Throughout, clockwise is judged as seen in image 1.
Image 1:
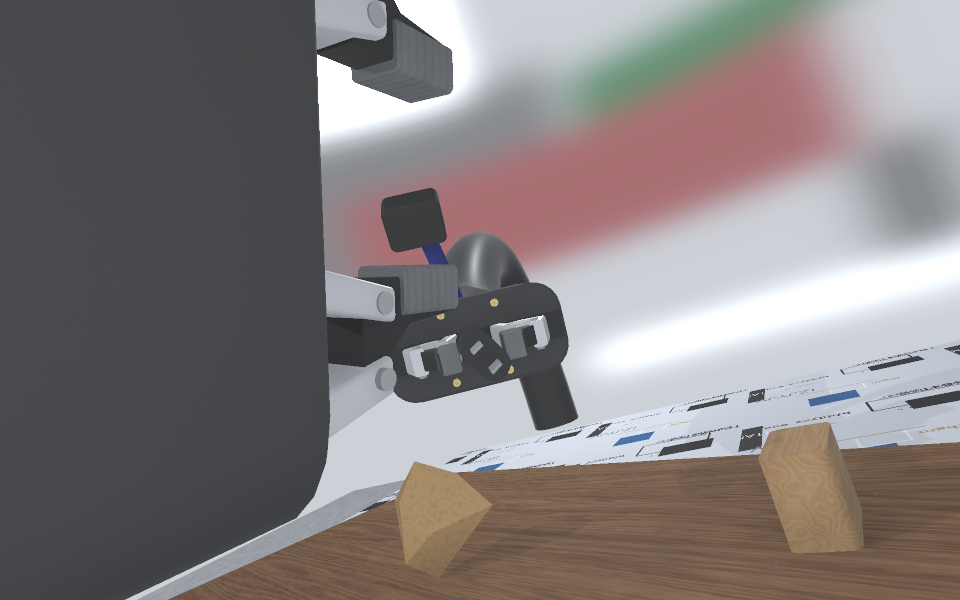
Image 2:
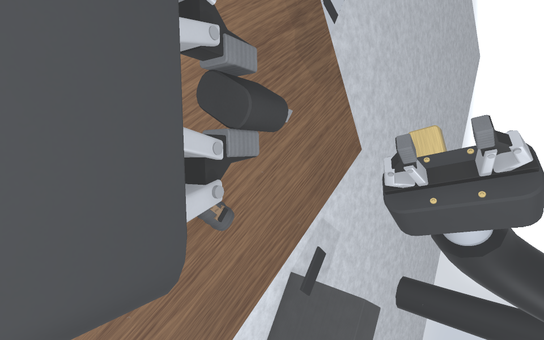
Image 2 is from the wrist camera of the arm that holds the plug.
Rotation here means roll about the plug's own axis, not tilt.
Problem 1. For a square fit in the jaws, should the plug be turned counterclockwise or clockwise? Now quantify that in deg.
clockwise, 32°
